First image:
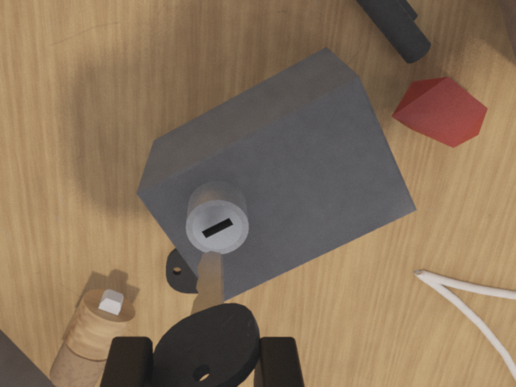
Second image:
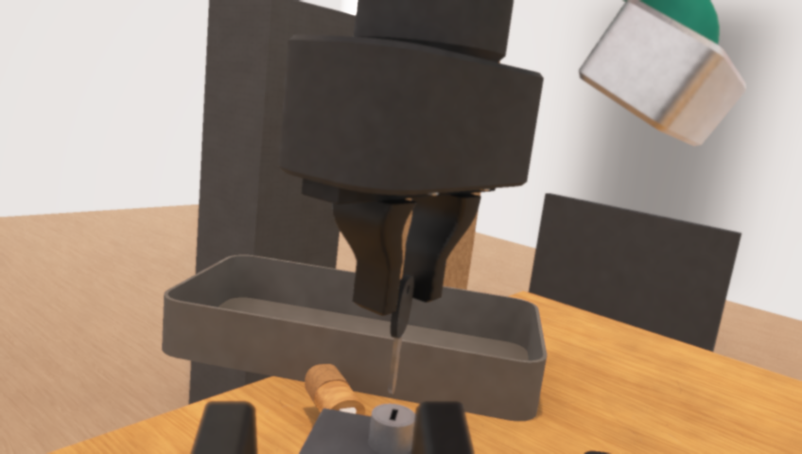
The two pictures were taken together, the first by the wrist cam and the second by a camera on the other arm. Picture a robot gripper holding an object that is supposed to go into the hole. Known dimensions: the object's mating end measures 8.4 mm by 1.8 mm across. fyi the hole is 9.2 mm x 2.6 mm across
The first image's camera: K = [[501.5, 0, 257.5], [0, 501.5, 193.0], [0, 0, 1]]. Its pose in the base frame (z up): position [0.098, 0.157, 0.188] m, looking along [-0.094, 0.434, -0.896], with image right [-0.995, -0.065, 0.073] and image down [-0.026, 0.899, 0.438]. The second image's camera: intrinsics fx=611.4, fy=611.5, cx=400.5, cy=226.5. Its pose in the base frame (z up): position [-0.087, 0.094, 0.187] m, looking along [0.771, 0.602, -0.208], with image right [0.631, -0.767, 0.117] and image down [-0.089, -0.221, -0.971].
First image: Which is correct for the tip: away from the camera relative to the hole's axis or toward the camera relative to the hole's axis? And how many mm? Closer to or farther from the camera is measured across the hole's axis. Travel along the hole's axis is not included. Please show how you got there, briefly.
The first image: tip at [207, 254], hole at [217, 228]
The second image: tip at [391, 392], hole at [393, 414]
Let g be the gap along the axis, d the offset away from the first image's camera, and s the offset to the right in the first image
s ≈ -2.6 mm
In the first image it looks 7.4 mm out along the axis: 0.5 g + 0.87 d + 0.02 s = 7.4
In the second image it looks 8.7 mm out along the axis: 0.87 g + 0.28 d - 0.39 s = 8.7
Solving: g = 7.5 mm, d = 4.3 mm
So: away, 4.3 mm
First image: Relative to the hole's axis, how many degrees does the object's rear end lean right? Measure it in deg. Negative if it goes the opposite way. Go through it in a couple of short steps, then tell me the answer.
Tip at [207, 254]
30 mm back along its center line: [205, 327]
If it were straight, that would be at [205, 327]
The difference has a component of 0.0 px right
At about 4.46 px/mm, that's 0.0 / 4.46 = 0.0 mm
Its rear end leans asin(0.0 / 30) = 0° that way
So: 0
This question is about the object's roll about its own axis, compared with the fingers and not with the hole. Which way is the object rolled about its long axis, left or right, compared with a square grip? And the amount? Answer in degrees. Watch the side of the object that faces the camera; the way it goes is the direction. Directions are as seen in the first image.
left, 26°
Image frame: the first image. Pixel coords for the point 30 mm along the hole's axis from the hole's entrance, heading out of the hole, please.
[217, 291]
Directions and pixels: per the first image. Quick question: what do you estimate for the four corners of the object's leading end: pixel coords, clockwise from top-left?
[202, 253], [210, 250], [213, 255], [205, 258]
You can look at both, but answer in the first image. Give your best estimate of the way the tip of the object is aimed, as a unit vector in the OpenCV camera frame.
[-0.07, -0.44, 0.90]
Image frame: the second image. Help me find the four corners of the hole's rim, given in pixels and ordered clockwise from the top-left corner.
[392, 408], [398, 409], [395, 421], [389, 419]
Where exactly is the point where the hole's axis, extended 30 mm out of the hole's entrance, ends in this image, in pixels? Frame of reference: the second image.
[402, 346]
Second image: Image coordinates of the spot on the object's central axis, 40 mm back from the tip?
[403, 300]
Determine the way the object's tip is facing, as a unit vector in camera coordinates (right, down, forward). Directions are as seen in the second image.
[-0.12, 0.97, 0.21]
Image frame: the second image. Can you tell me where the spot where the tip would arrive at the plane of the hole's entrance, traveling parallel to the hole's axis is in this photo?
[389, 408]
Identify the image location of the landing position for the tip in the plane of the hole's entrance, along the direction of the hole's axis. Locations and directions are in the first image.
[208, 240]
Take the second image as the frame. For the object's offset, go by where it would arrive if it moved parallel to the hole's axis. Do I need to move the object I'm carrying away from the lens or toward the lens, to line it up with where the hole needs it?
I need to move it toward the lens.
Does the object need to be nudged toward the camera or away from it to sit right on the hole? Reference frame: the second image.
Toward it
